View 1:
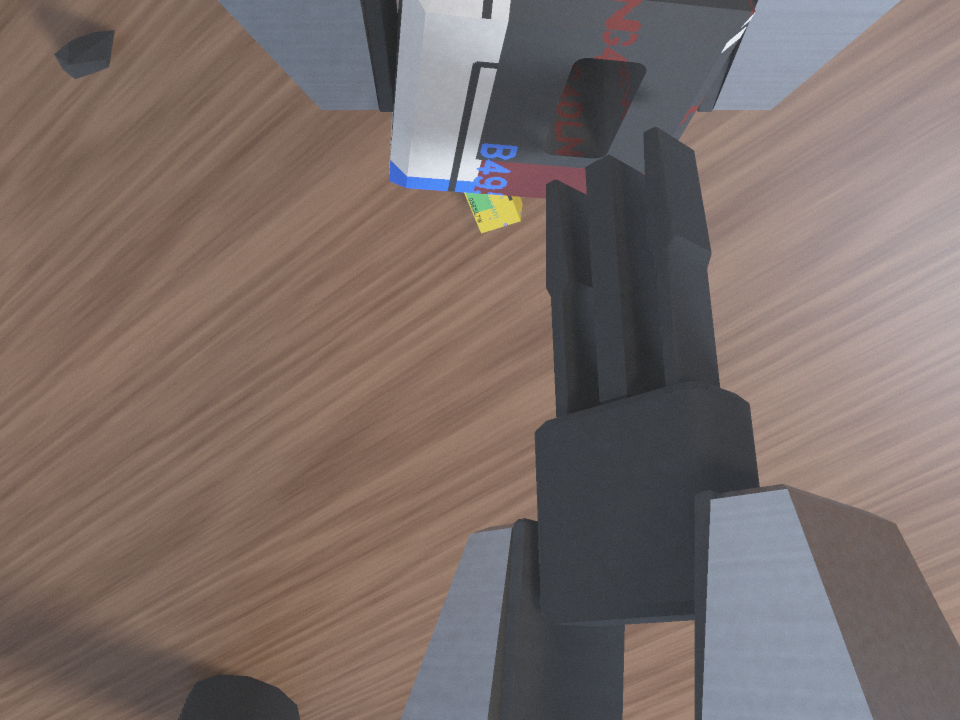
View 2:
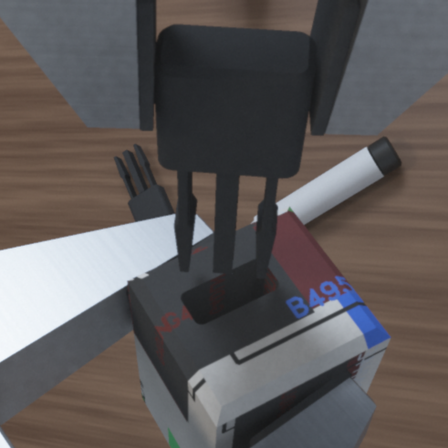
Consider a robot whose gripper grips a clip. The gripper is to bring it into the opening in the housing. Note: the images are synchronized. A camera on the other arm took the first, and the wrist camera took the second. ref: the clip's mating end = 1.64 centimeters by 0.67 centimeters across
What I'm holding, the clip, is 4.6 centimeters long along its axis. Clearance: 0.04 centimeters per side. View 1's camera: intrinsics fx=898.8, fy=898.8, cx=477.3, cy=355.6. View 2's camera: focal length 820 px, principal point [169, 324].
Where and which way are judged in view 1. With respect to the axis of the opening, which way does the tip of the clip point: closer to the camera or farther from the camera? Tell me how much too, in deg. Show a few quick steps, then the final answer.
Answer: If it were straight, the clip would be seen about 58° from end-on
It's seen about 59° from end-on
Its rear end leans 59 - 58 = 1° farther from the camera, so its tip points closer to the camera
Answer: 1° closer
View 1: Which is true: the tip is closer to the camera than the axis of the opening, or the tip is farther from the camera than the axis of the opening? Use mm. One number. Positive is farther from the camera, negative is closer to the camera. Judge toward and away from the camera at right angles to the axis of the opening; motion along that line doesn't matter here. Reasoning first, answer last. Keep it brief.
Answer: View 1: tip at [617, 168], opening at [591, 112]
View 2: tip at [223, 259], opening at [230, 290]
Let g be the gap along the axis, d the offset away from view 1's camera, and s the offset to the right in view 1
s ≈ 2.5 mm
In view 1 it looks 5.9 mm out along the axis: 0.81 g + 0.58 d - 0.01 s = 5.9
In view 2 it looks -1.5 mm across the axis (right is positive): 0.63 d - 0.77 s = -1.5
Solving: g = 6.8 mm, d = 0.7 mm
Answer: 0.7
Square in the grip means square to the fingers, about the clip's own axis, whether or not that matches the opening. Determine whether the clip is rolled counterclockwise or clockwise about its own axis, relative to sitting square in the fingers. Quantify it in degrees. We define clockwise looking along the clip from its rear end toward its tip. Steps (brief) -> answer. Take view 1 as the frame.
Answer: Across its tip, its midline runs from [565, 195] to [676, 138]
Square in the fingers, that would run from [570, 197] to [671, 136]
So it's rolled about 6° clockwise
Answer: 6° clockwise
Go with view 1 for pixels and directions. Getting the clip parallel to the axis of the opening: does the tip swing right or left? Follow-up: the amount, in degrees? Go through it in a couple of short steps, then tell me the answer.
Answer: Tip at [617, 168]
30 mm back along its center line: [639, 447]
If it were straight, that would be at [632, 446]
The difference has a component of 6.4 px right
At about 10.85 px/mm, that's 6.4 / 10.85 = 0.6 mm
Its rear end leans asin(0.6 / 30) = 1° that way, so its tip points left
Answer: 1° right
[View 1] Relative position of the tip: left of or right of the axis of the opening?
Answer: right
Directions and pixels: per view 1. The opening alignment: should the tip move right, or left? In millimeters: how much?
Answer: 2.5 mm left
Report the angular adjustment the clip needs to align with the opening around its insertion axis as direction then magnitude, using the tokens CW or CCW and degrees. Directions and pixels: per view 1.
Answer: CCW 35
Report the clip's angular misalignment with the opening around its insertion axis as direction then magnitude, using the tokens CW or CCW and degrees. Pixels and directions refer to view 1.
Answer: CW 35
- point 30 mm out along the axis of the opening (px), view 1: [602, 376]
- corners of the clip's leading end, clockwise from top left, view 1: [544, 184], [655, 126], [695, 151], [585, 205]
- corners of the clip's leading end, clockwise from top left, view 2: [183, 240], [267, 247], [265, 278], [179, 271]
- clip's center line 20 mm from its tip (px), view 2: [228, 182]
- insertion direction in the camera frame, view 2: [0.02, 0.49, 0.87]
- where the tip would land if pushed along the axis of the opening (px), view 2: [222, 280]
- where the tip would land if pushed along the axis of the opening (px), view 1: [614, 114]
